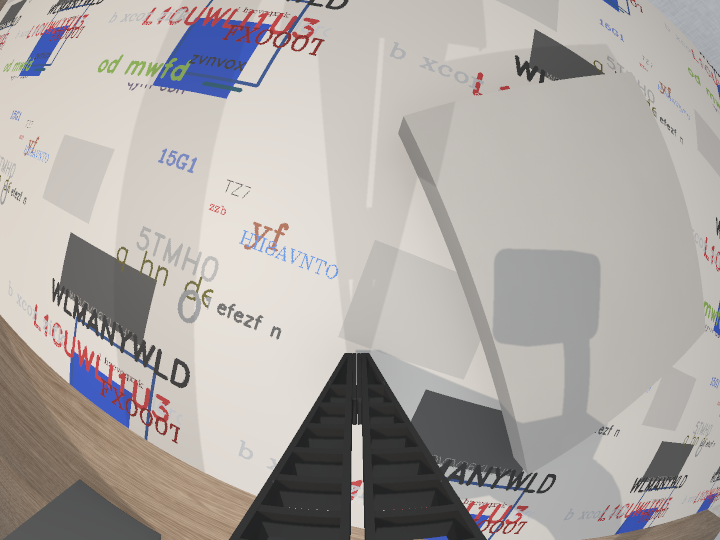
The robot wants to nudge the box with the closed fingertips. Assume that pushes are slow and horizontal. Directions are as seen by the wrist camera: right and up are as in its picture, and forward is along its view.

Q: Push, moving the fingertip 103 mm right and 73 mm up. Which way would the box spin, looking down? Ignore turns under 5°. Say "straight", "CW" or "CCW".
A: CW
